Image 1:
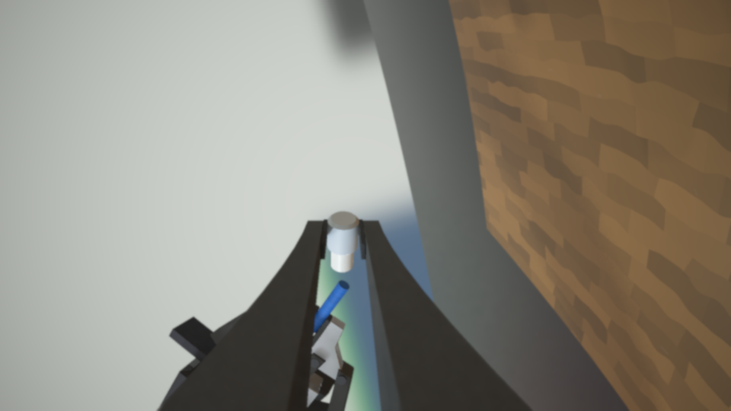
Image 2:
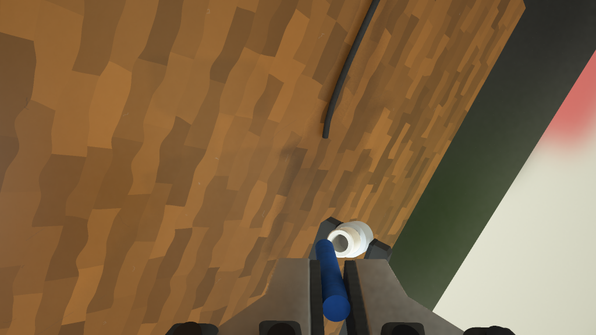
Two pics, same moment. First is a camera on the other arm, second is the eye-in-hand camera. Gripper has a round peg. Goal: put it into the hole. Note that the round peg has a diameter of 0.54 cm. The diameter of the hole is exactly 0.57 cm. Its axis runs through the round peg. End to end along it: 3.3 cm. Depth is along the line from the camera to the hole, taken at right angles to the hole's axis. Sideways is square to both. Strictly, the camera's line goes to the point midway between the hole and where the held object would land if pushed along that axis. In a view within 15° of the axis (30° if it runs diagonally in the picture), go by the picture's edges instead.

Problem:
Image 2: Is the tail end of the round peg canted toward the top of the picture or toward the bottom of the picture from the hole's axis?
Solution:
down
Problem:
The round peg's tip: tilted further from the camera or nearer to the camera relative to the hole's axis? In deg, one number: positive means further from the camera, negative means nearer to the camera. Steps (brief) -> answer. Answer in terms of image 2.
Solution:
Tip at (324, 247)
30 mm back along its center line: (334, 300)
If it were straight, that would be at (274, 265)
The difference has a component of 38.6 px nearer to the camera
At about 4.39 px/mm, that's 38.6 / 4.39 = 8.8 mm
Its tail end leans asin(8.8 / 30) = 17° that way, so its tip points further from the camera
Answer: 17
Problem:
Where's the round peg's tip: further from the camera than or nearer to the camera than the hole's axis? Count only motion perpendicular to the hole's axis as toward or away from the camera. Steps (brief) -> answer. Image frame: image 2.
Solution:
Image 2: tip at (324, 247), hole at (339, 243)
Image 1: tip at (344, 284), hole at (342, 265)
Let g be the gap along the axis, d the offset away from image 2's camera, and s the offset downward in image 2
s ≈ -0.2 mm
In image 2 it looks 4.7 mm out along the axis: 0.32 g + 0.95 d = 4.7
In image 1 it looks 8.4 mm out along the axis: 0.75 g + 0.46 d + 0.47 s = 8.4
Solving: g = 10.4 mm, d = 1.4 mm
Answer: further
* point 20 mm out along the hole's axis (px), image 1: (341, 298)
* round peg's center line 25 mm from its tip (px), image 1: (318, 319)
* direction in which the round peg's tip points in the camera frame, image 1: [0.49, -0.76, -0.43]
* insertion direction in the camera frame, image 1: [0.04, -0.84, -0.54]
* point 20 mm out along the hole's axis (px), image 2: (316, 251)
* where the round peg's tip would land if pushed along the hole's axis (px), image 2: (335, 244)
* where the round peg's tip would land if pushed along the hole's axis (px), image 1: (344, 266)
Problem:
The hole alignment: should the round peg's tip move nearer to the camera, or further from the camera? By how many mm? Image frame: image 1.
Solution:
further, 0.8 mm
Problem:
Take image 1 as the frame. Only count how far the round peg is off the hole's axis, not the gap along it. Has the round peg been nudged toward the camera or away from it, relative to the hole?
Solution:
Toward it
